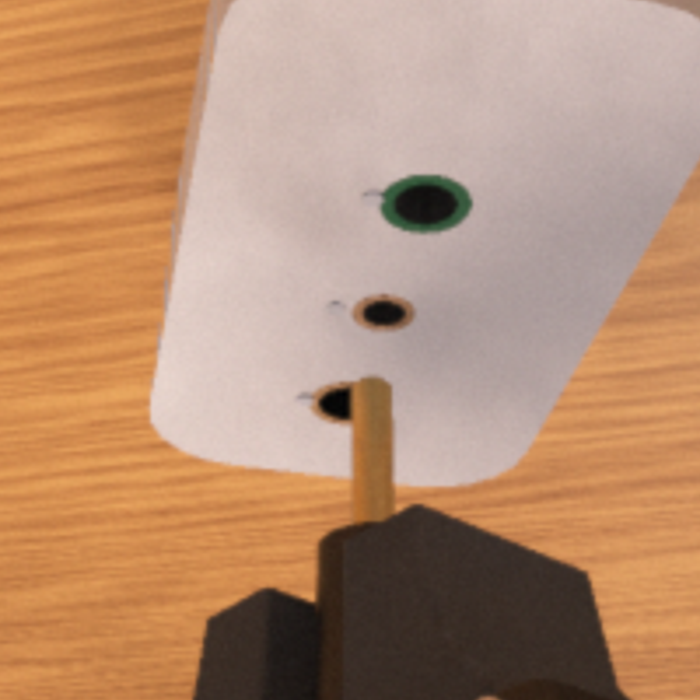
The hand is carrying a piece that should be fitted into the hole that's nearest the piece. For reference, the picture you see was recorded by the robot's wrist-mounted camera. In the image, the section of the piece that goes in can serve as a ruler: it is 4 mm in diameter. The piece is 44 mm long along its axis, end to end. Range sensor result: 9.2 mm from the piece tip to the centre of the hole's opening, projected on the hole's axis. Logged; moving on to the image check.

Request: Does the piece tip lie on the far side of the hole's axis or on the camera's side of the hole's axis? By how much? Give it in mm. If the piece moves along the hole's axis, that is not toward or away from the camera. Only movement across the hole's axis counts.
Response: camera's side, 1 mm
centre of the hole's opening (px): (383, 313)
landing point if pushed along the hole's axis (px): (372, 307)
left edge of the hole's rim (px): (361, 313)
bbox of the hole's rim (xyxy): [361, 300, 405, 325]
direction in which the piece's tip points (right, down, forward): [0.02, -0.71, 0.70]
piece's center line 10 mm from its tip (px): (373, 472)
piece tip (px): (372, 383)
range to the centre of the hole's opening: 14.9 cm
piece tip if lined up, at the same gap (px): (384, 389)
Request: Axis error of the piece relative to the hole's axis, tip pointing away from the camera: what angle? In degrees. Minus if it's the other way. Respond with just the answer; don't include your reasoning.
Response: 2
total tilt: 2°
